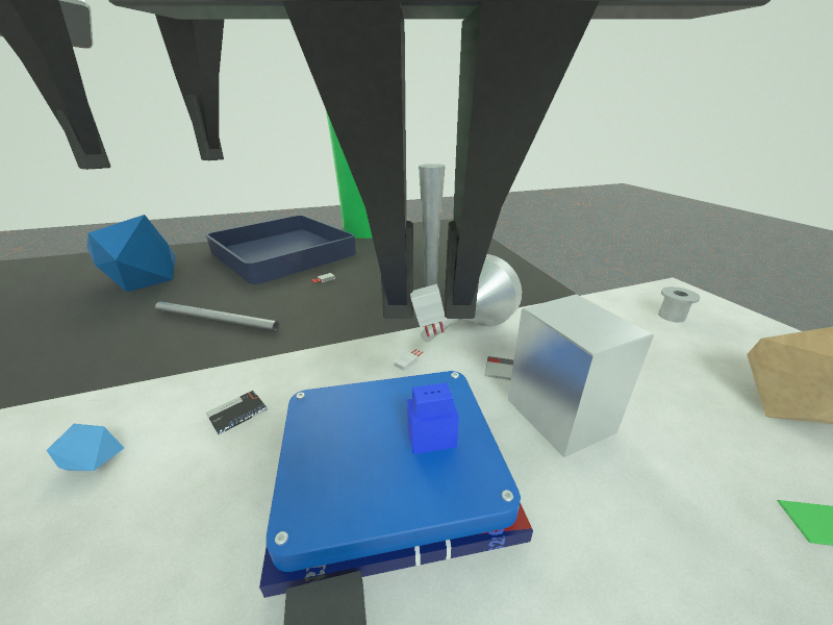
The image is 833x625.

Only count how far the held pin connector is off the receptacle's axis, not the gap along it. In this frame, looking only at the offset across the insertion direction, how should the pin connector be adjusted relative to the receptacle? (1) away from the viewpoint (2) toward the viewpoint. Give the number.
1
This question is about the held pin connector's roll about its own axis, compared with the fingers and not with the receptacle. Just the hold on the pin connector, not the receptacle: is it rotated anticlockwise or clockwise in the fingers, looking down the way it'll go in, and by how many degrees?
Anticlockwise, 10°
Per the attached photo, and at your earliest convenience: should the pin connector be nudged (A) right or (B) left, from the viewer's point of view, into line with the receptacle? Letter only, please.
B
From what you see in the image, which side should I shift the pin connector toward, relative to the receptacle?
The left
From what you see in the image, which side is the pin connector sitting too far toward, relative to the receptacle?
The right
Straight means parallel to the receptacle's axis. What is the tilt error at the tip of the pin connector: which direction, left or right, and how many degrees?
Right, 10°
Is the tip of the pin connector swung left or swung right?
It's swung right.
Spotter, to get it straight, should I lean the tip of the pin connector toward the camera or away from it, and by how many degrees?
Toward the camera, 19°
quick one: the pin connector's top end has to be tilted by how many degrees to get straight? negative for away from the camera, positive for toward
-19°
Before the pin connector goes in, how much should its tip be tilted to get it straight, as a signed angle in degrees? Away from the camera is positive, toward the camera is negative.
-19°
